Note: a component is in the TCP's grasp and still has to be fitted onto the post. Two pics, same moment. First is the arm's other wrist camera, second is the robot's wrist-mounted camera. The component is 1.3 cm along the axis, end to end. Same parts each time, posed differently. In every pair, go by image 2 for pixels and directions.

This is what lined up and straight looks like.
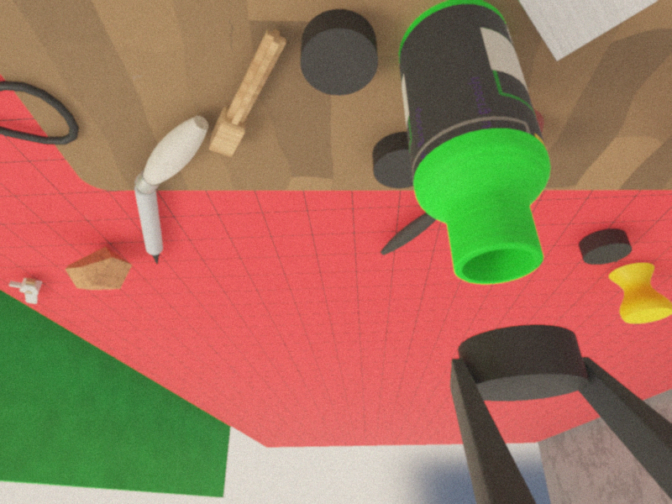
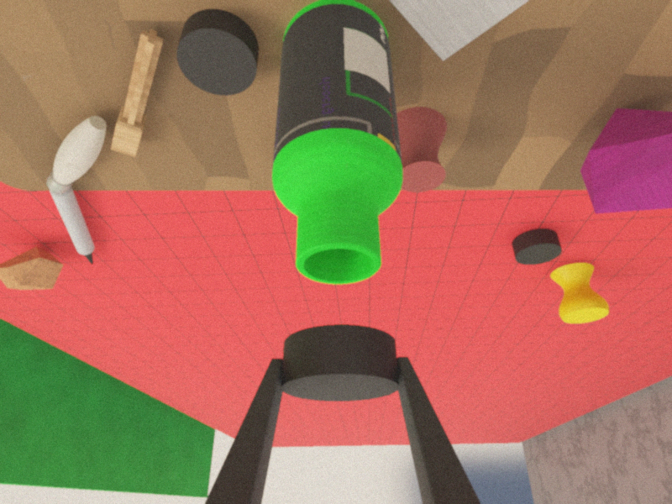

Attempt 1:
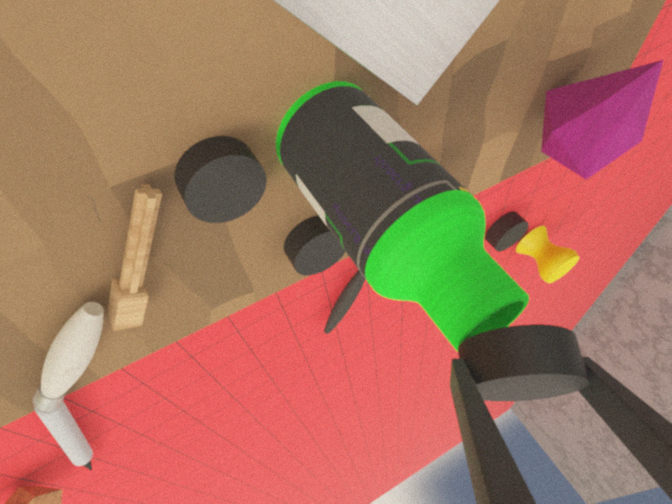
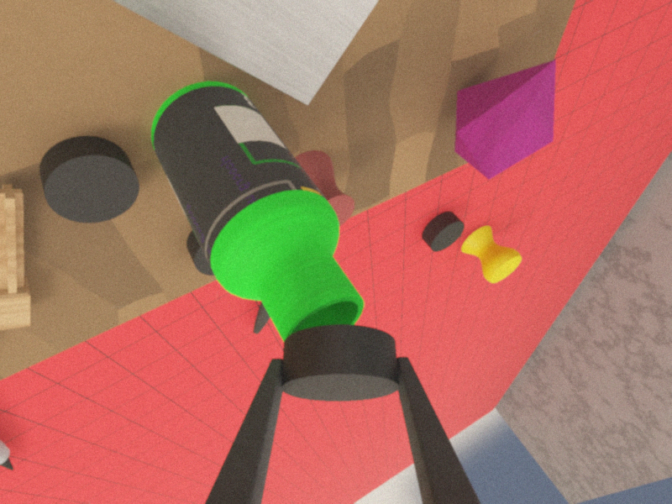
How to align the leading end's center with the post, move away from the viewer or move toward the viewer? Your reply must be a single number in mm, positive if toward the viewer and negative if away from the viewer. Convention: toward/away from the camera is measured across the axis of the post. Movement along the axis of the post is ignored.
-2.3
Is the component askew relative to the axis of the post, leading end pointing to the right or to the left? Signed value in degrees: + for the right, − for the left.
30
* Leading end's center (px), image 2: [339, 343]

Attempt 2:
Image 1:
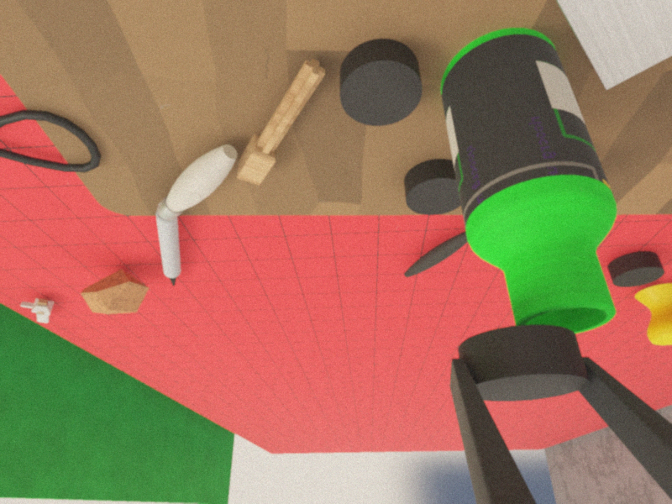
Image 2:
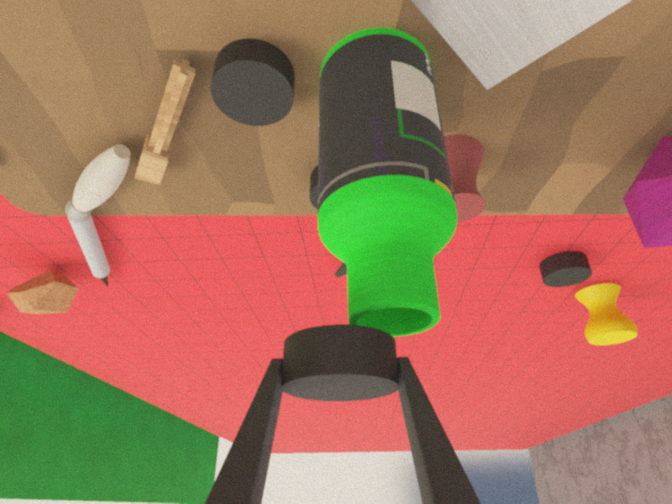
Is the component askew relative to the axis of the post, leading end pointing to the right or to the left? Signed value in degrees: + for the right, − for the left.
0
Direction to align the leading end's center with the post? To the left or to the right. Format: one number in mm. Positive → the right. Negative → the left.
16.5
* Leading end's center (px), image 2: [339, 343]

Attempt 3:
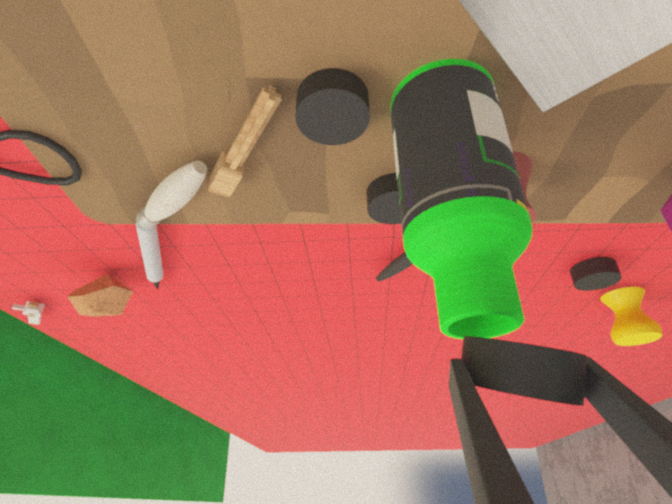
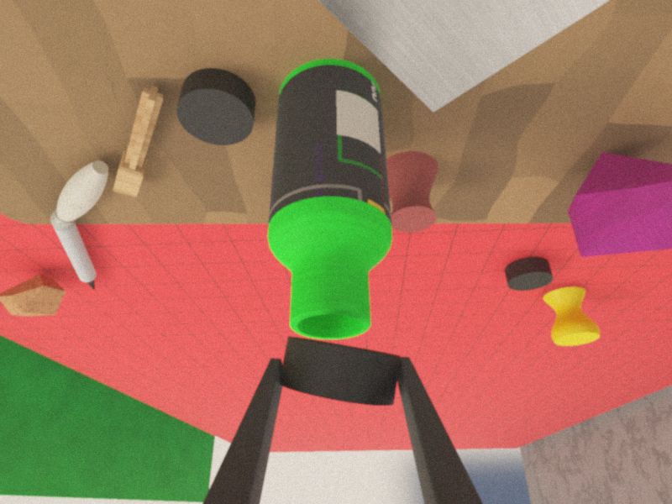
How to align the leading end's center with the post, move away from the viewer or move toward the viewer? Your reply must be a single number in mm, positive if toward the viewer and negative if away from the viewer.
-19.3
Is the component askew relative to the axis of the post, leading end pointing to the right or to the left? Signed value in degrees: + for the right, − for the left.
10
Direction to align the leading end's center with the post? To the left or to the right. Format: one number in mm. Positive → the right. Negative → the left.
-4.2
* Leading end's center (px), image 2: [344, 345]

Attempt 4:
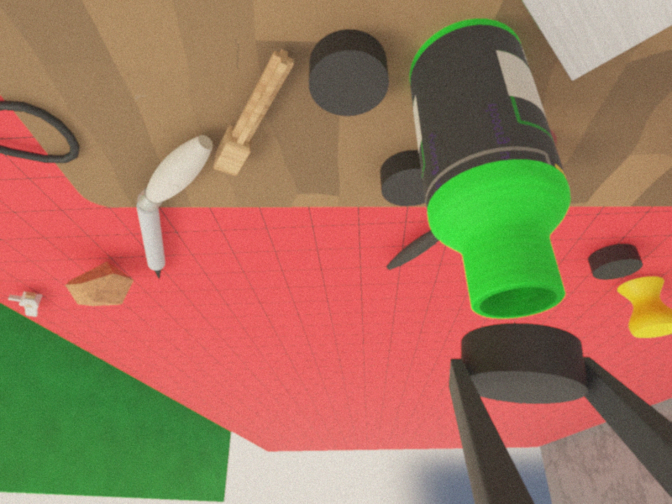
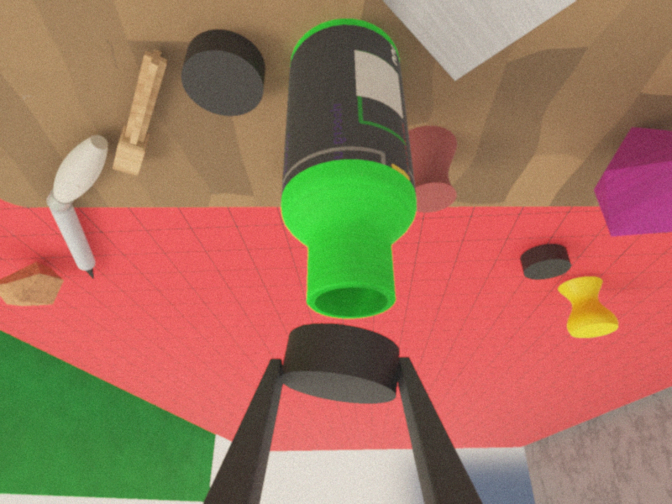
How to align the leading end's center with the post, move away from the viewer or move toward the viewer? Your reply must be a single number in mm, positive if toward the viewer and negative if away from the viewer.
-0.5
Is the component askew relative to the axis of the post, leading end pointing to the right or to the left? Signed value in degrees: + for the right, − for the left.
9
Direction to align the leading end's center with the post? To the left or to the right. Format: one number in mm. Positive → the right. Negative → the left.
2.5
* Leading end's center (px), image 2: [343, 344]

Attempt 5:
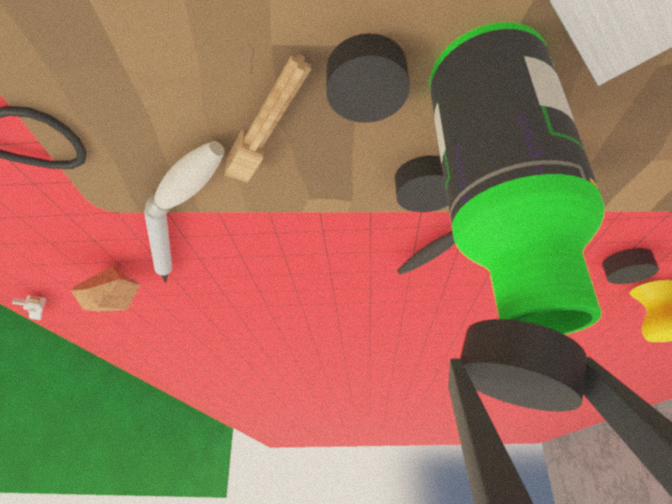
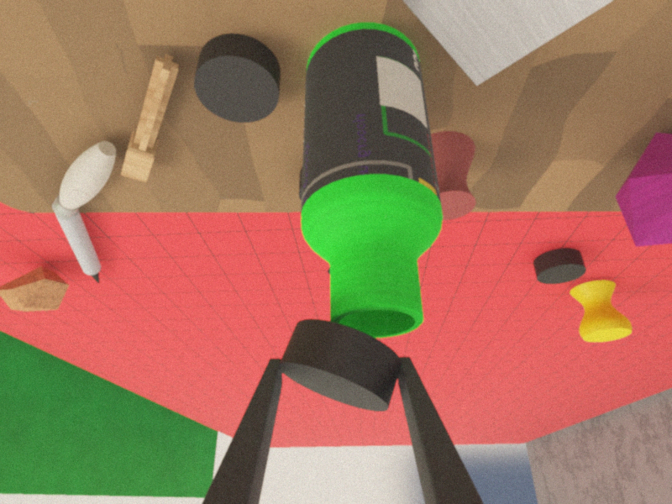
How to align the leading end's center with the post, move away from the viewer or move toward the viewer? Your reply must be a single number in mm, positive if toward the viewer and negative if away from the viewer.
1.1
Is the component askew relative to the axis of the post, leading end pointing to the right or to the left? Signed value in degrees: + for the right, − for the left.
21
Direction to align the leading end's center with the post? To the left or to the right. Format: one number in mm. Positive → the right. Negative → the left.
8.8
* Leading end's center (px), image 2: [347, 345]
